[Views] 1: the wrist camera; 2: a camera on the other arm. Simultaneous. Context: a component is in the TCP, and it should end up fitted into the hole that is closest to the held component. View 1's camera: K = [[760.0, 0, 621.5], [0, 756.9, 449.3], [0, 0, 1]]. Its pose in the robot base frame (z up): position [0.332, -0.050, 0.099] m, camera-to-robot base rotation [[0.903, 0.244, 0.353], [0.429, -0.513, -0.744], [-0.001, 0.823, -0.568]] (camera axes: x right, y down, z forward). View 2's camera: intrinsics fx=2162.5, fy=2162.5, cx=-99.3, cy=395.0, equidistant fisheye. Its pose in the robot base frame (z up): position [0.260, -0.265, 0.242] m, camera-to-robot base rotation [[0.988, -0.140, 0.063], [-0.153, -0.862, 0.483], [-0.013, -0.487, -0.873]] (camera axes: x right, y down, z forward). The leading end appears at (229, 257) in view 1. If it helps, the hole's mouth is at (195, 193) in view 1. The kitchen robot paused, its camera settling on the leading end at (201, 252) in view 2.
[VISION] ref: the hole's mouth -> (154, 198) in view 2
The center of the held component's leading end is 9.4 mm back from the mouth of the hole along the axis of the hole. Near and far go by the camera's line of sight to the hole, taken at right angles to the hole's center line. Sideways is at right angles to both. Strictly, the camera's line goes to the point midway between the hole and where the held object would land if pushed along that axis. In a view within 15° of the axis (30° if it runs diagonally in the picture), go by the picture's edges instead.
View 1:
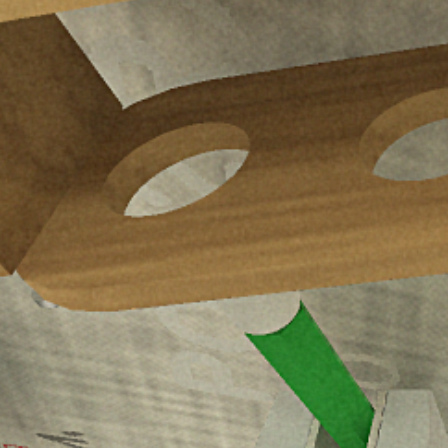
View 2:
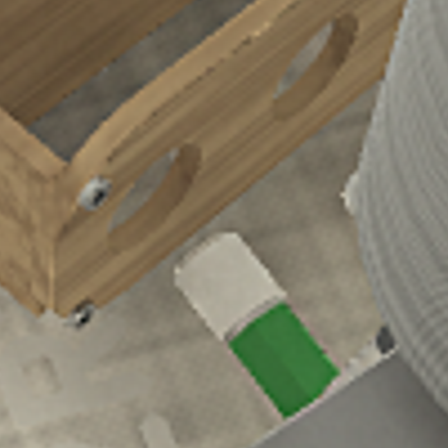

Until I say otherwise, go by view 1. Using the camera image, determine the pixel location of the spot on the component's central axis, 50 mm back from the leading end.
(360, 430)

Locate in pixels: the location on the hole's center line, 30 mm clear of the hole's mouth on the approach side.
(317, 362)

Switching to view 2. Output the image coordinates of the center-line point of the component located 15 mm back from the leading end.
(276, 348)

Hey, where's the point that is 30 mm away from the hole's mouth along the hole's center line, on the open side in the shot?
(335, 353)

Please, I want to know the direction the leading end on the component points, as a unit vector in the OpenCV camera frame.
[-0.57, -0.78, 0.25]

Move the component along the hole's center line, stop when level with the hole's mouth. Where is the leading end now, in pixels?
(145, 204)

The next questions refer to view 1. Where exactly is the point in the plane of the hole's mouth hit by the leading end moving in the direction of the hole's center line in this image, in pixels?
(183, 195)

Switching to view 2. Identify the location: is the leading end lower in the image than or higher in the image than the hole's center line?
lower

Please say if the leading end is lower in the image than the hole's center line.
yes

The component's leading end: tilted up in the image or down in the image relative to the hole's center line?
up

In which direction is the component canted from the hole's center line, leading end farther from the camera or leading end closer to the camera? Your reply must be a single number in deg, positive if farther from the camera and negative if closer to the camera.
-5

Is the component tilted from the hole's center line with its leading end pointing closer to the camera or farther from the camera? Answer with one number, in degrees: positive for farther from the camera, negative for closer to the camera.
-5

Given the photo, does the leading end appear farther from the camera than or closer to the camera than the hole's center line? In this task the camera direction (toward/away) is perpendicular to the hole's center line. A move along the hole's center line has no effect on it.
closer

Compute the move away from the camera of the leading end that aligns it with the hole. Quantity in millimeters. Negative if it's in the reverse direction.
+0.8
